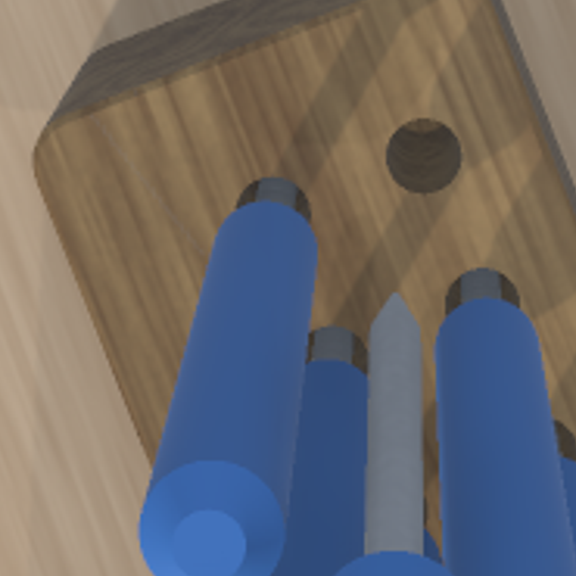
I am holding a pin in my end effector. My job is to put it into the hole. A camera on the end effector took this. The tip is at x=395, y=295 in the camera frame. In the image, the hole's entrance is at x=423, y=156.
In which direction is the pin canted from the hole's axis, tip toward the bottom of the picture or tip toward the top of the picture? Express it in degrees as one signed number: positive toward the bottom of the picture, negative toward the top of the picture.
-13

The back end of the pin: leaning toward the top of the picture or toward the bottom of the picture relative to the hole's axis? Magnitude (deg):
13° down

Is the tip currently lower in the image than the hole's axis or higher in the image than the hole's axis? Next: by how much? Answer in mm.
0.4 mm higher

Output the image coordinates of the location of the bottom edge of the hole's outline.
x=423, y=193

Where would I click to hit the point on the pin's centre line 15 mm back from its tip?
x=394, y=442

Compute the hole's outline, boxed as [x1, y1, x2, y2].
[385, 118, 461, 193]

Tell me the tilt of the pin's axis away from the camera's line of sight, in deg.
29

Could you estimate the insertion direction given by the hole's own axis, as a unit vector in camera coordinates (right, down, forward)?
[0.01, -0.05, 1.00]

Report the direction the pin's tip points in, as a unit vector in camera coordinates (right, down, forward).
[0.01, -0.27, 0.96]

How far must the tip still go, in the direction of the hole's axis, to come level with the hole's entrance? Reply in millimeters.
Unclear when looking along the axis: roughly 24 to 44 mm. A side view would help.

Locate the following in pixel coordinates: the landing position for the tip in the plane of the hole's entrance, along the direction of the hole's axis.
x=396, y=151
